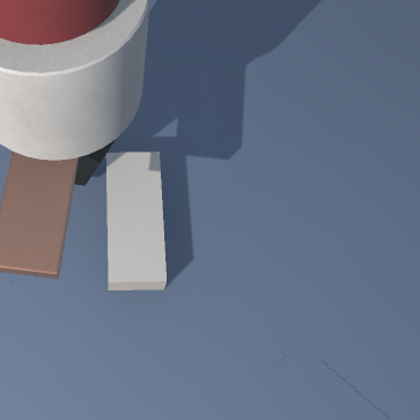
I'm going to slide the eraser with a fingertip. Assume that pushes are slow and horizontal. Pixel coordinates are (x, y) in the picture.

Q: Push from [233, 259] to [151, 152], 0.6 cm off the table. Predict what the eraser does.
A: It slides, and turns counterclockwise by about 15° (seen from above).
